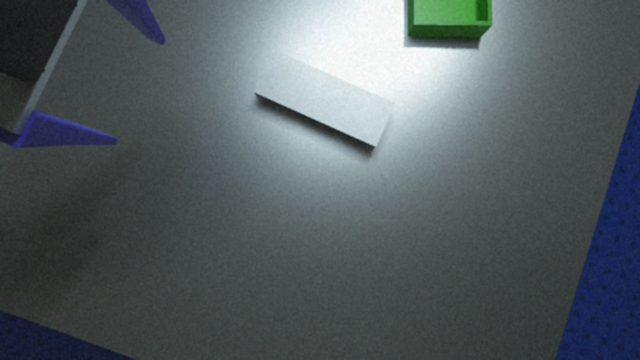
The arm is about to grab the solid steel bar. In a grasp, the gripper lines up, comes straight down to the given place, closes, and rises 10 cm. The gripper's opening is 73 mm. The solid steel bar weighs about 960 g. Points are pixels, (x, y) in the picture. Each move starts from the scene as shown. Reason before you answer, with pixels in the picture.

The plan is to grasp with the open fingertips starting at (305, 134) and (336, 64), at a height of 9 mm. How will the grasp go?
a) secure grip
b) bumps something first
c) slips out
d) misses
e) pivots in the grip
Way in: clear.
The fingers overlap it by 13 mm from their tips.
Width at the pads: 43 mm
Once gripped, the pads press on it head-on.
Weight: about 960 g
Center of mass: (324, 100), 4 mm horizontally from the middle of where it's gripped
The pads can hold that.
Answer: a

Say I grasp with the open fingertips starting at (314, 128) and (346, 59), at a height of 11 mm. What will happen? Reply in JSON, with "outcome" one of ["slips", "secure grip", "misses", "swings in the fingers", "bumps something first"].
Way in: clear.
The fingers overlap it by 11 mm from their tips.
Width at the pads: 43 mm
Once gripped, the pads press on it head-on.
Weight: about 960 g
Center of mass: (324, 100), 3 mm horizontally from the middle of where it's gripped
The pads can hold that.
Answer: {"outcome": "secure grip"}

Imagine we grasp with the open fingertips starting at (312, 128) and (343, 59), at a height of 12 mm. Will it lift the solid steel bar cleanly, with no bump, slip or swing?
Way in: clear.
The fingers overlap it by 11 mm from their tips.
Width at the pads: 44 mm
Once gripped, the pads press on it head-on.
Weight: about 960 g
Center of mass: (324, 100), 1 mm horizontally from the middle of where it's gripped
The pads can hold that.
Answer: Yes.

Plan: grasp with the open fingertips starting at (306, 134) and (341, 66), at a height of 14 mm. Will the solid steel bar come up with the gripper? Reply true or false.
Way in: clear.
The fingers overlap it by 9 mm from their tips.
Width at the pads: 44 mm
Once gripped, the pads press on it head-on.
Weight: about 960 g
Center of mass: (324, 100), 0 mm horizontally from the middle of where it's gripped
The pads can hold that.
Answer: true

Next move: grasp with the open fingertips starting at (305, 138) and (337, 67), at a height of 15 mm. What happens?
Way in: clear.
The fingers overlap it by 8 mm from their tips.
Width at the pads: 43 mm
Once gripped, the pads press on it head-on.
Weight: about 960 g
Center of mass: (324, 100), 1 mm horizontally from the middle of where it's gripped
The pads can hold that.
Answer: It's held firmly, and lifts cleanly.

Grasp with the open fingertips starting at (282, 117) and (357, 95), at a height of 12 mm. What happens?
Way in: a finger hits the solid steel bar at (359, 97).
Answer: A finger hits the solid steel bar on the way in.

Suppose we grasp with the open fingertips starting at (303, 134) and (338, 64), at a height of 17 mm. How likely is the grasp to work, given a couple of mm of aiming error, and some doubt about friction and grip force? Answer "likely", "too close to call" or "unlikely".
Way in: clear.
The fingers overlap it by 6 mm from their tips.
Width at the pads: 44 mm
Once gripped, the pads press on it head-on.
Weight: about 960 g
Center of mass: (324, 100), 3 mm horizontally from the middle of where it's gripped
The pads can hold that.
Answer: likely
